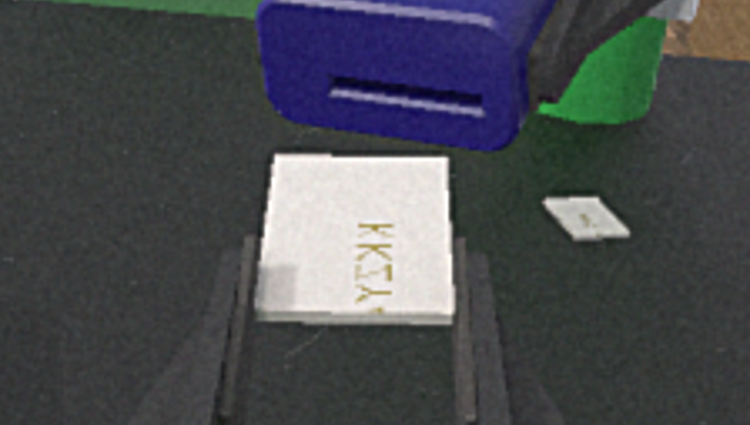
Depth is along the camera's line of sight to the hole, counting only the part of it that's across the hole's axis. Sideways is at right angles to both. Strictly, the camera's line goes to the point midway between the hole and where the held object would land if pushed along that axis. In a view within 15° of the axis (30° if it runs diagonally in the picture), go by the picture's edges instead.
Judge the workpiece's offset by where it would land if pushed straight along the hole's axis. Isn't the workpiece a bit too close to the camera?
Yes

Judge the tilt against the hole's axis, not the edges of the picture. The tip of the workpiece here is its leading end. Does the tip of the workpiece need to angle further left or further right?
Further right

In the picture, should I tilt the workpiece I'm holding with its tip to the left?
No

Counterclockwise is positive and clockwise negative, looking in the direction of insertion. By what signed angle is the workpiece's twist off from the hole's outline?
-4.8°

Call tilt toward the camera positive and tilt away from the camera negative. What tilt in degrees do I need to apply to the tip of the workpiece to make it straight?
+9.8°

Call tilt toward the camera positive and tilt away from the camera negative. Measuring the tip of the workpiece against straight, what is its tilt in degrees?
-9.8°
